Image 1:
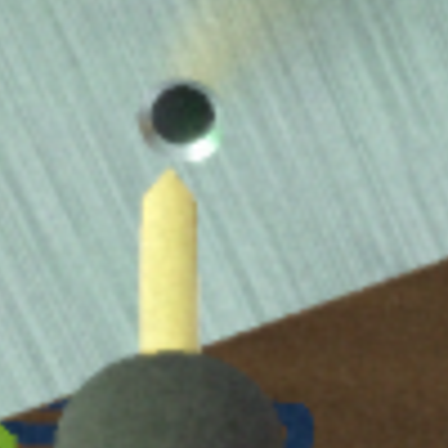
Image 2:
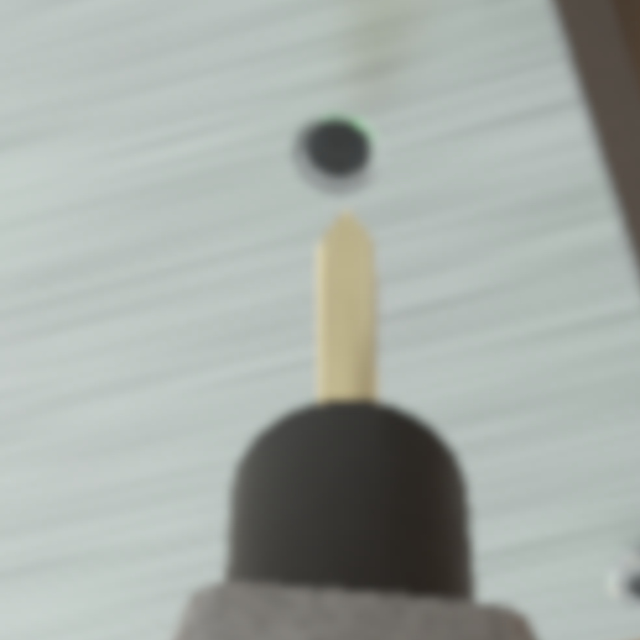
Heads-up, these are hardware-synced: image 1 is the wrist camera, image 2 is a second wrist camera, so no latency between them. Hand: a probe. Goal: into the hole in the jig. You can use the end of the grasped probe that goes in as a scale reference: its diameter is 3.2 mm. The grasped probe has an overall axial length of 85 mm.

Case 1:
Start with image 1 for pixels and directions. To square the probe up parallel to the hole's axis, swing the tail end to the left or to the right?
Left
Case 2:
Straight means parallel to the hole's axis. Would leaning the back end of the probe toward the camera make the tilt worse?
No
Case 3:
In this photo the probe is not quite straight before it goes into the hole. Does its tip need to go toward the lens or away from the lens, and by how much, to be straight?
Away from the lens, 2°
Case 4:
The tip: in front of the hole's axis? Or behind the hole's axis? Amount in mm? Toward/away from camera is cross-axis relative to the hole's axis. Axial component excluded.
1.0 mm behind
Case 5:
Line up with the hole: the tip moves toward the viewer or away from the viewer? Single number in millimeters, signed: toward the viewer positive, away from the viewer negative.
1.0
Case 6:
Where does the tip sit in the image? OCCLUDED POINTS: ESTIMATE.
[169, 172]
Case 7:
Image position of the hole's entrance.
[181, 120]
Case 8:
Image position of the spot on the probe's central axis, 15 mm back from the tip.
[169, 290]
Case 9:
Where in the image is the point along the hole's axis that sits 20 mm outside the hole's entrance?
[145, 248]
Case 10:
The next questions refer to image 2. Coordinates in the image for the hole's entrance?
[337, 154]
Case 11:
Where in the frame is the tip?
[346, 212]
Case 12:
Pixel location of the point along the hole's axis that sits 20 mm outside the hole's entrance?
[308, 345]
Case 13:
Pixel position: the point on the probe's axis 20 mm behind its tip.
[347, 382]
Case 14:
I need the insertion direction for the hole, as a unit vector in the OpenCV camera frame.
[0.08, -0.62, 0.78]
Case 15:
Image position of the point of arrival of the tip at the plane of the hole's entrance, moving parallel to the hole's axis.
[354, 157]
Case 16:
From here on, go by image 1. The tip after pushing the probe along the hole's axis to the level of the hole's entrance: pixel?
[180, 135]
